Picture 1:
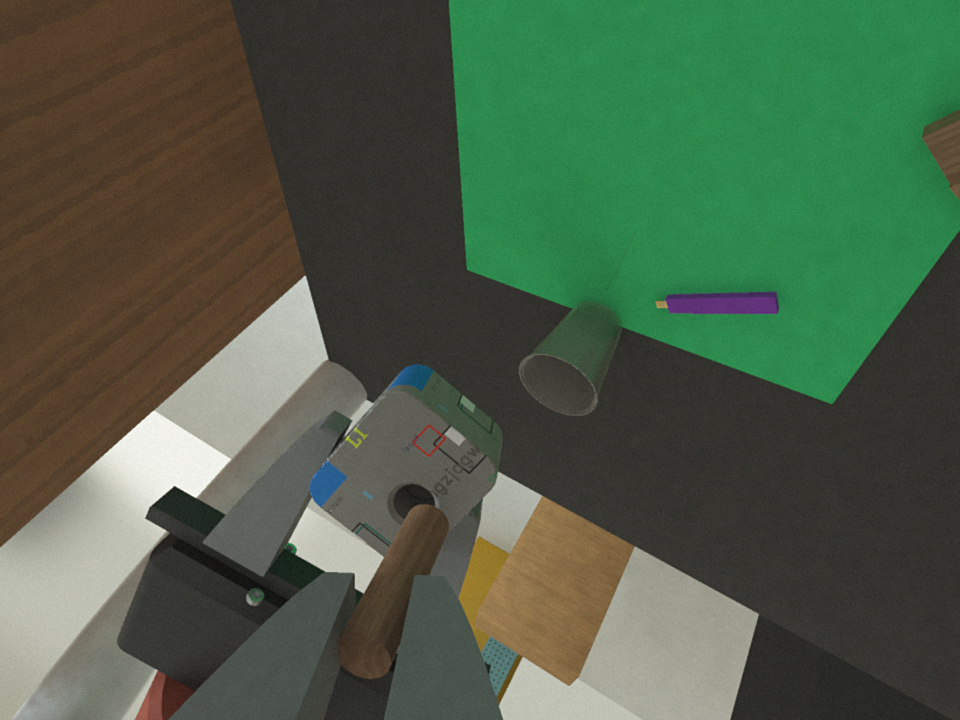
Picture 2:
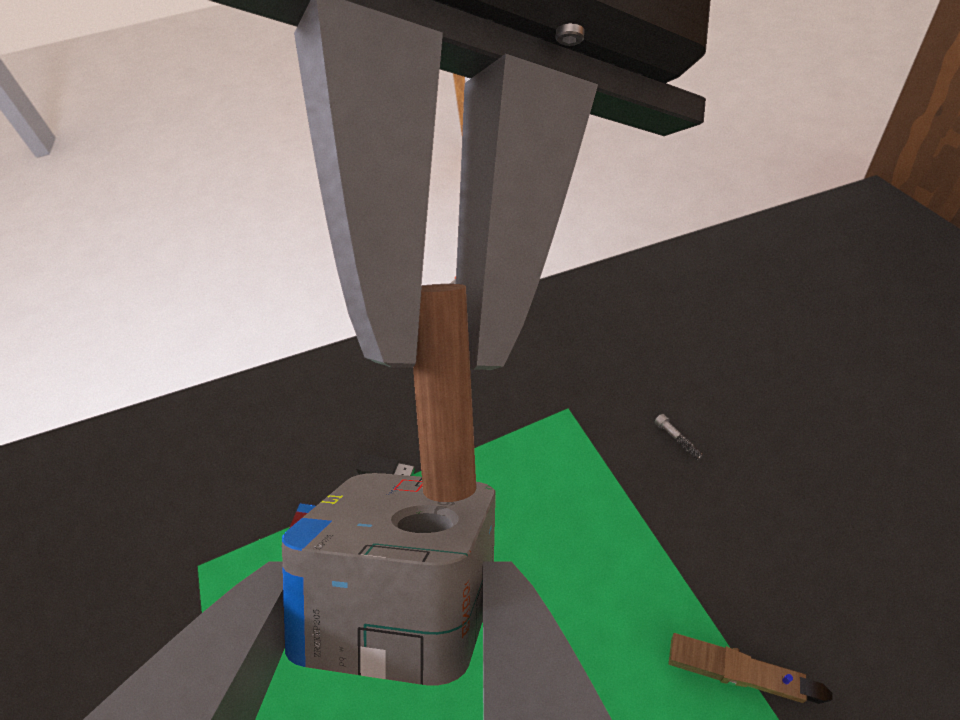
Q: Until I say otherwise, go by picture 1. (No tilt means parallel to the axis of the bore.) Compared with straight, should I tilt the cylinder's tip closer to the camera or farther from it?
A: Farther from the camera.

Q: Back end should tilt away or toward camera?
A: toward

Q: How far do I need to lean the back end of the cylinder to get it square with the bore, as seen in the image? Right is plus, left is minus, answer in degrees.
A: 5°

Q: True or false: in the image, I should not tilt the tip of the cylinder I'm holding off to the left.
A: False

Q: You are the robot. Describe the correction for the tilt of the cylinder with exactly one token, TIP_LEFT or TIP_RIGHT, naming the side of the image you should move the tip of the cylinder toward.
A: TIP_LEFT

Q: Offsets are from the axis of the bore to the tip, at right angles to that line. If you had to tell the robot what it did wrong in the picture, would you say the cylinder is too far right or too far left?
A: I'd say it's too far right.

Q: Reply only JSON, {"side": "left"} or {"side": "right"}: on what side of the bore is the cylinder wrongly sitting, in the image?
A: {"side": "right"}
